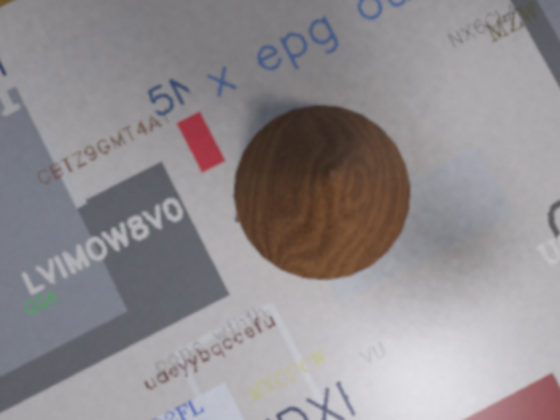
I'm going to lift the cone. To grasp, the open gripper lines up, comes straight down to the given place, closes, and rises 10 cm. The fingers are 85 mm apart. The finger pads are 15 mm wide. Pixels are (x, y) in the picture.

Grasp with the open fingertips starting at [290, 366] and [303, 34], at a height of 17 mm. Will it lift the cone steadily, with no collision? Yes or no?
No
